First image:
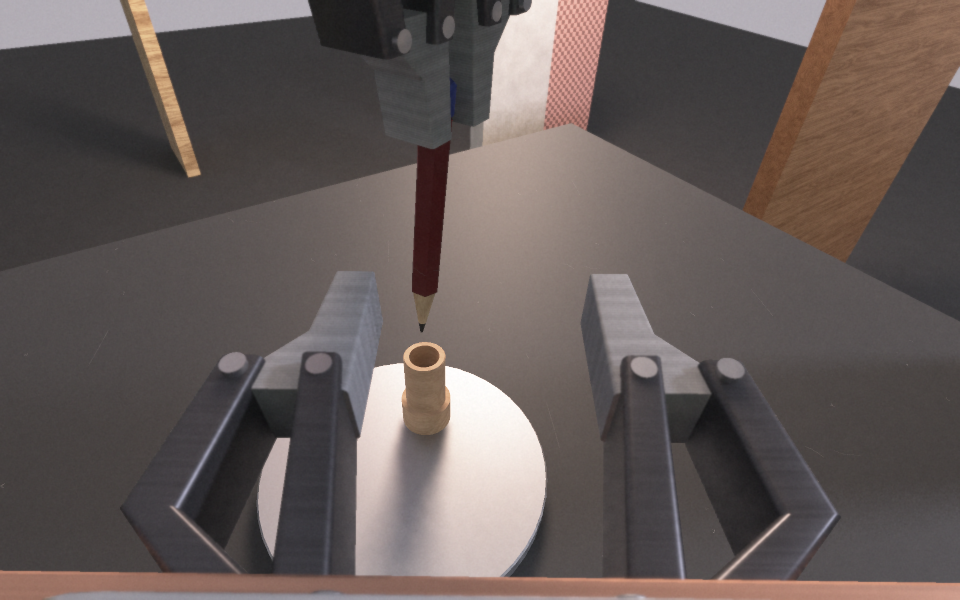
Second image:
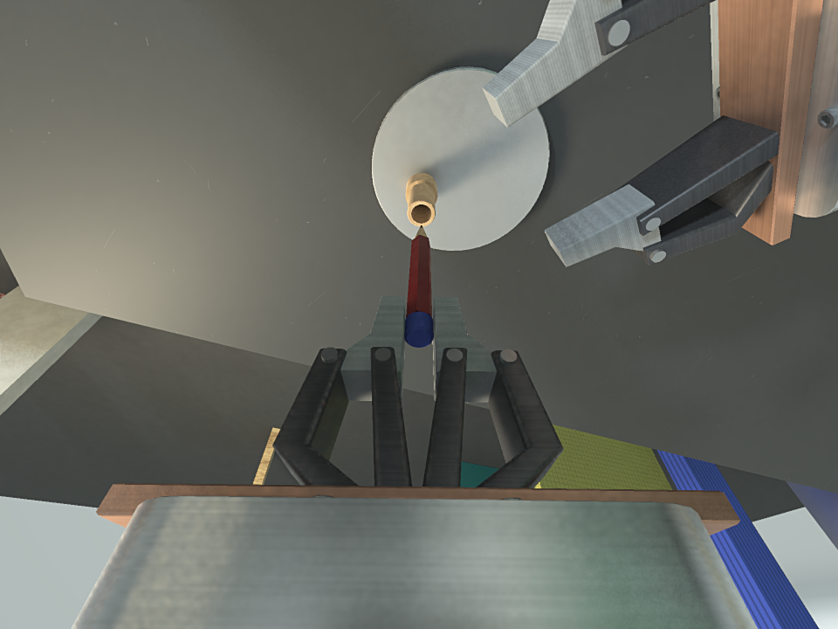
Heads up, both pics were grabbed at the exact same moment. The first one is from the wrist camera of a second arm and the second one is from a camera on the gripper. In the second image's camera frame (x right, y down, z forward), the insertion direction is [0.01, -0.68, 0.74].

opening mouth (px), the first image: (424, 356)
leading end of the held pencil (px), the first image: (421, 331)
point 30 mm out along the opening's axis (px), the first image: (421, 297)
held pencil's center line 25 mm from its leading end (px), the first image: (424, 282)
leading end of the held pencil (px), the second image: (421, 225)
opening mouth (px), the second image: (421, 214)
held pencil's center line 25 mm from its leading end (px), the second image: (421, 245)
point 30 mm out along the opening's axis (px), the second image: (421, 240)
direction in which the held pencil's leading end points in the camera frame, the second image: [0.02, -0.61, 0.80]
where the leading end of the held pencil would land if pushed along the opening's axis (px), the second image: (421, 215)
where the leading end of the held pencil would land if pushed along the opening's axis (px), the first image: (422, 355)
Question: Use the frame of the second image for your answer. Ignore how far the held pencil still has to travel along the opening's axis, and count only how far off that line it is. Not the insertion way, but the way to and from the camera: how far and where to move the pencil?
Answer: 0.7 mm closer to the camera
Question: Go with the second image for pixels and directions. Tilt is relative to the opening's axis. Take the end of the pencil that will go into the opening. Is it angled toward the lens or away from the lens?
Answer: Away from the lens
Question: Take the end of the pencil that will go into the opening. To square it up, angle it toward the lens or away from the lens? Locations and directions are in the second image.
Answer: Toward the lens
